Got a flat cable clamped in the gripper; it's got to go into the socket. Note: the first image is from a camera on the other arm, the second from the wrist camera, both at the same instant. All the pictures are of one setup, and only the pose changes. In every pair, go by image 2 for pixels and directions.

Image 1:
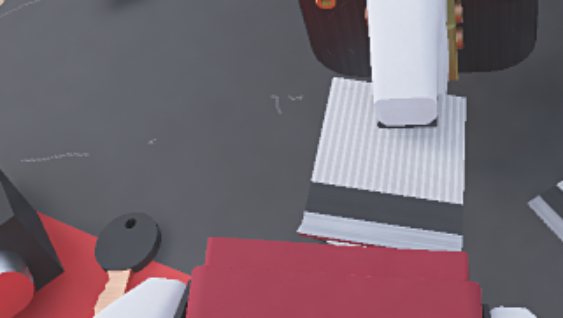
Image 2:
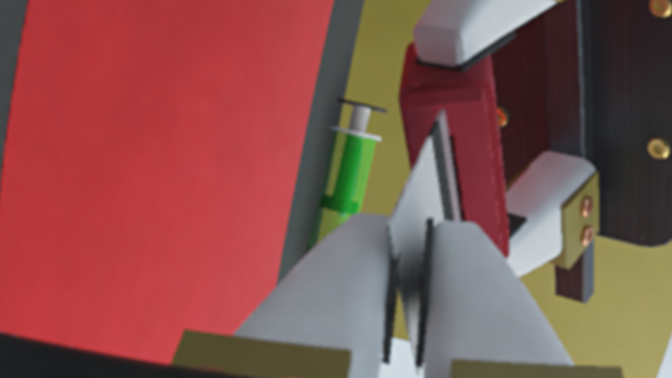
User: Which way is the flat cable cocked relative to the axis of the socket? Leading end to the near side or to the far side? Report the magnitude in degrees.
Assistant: Far side, 5 degrees
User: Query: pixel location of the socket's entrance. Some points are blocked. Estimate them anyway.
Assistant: [457, 197]
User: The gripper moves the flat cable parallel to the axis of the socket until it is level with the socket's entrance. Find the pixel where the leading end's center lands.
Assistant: [452, 166]

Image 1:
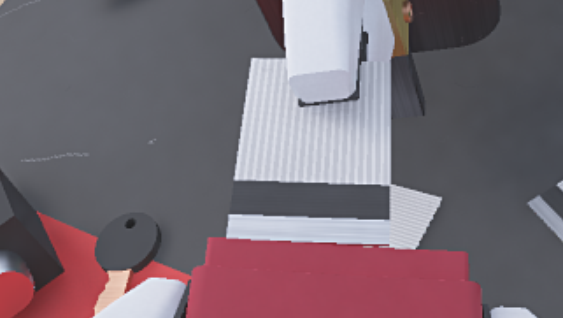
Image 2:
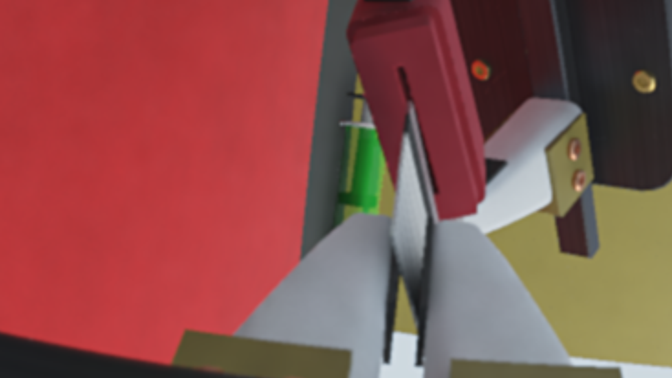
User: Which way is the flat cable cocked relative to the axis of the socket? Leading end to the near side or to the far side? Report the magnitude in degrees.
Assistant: 0 degrees
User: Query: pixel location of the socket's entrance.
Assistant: [417, 133]
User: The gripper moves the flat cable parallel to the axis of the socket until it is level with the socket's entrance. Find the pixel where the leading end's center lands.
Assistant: [424, 155]

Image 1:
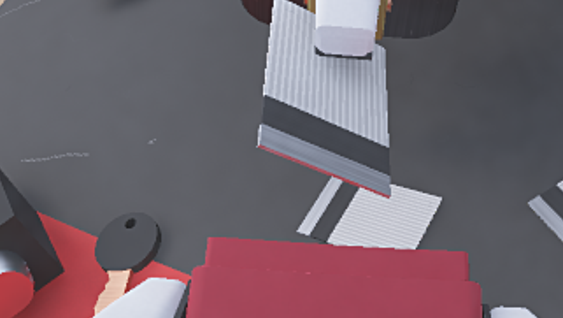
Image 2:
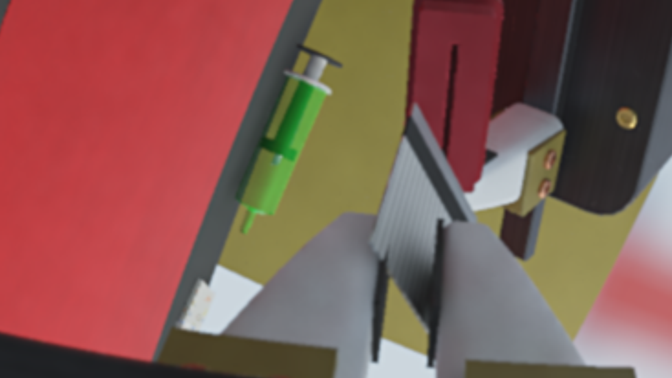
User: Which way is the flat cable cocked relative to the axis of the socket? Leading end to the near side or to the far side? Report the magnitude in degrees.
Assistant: Near side, 1 degree
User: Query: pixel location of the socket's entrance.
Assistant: [448, 107]
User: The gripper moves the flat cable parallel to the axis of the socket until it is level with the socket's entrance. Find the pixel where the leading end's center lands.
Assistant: [447, 118]

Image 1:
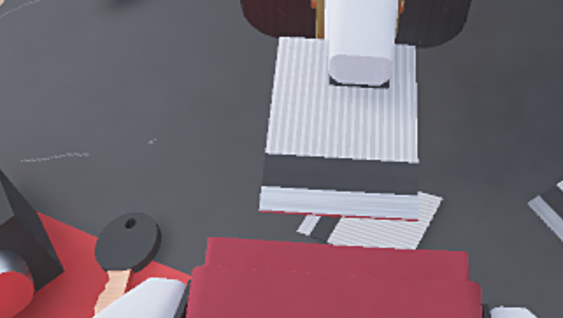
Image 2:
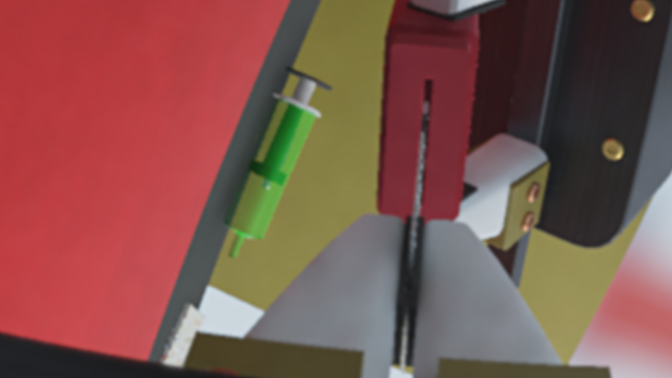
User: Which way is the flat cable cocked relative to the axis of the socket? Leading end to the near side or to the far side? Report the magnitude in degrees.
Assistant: 0 degrees
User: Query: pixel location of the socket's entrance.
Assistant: [423, 143]
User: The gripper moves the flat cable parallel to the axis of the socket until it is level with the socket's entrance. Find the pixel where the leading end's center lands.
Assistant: [423, 143]

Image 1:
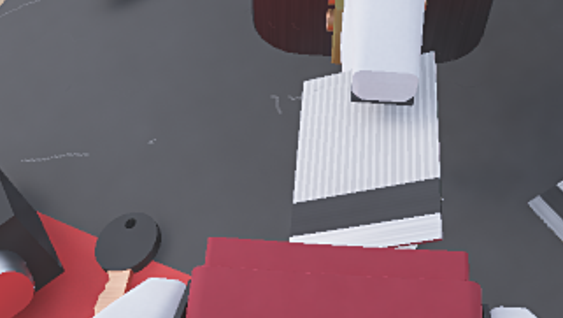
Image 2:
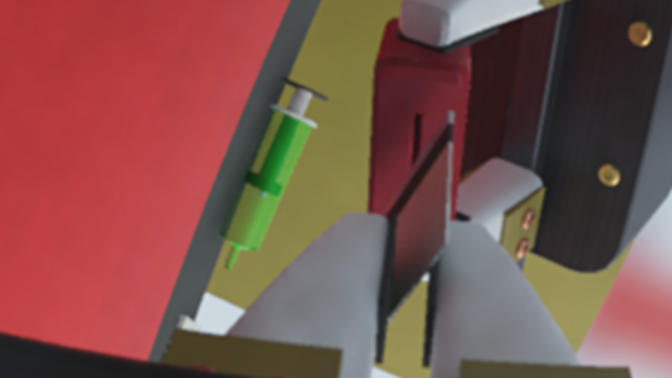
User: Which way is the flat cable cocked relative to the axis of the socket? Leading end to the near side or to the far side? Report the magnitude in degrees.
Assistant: 0 degrees
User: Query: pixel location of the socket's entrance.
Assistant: [413, 178]
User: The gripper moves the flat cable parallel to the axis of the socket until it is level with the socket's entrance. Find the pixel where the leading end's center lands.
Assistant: [415, 159]
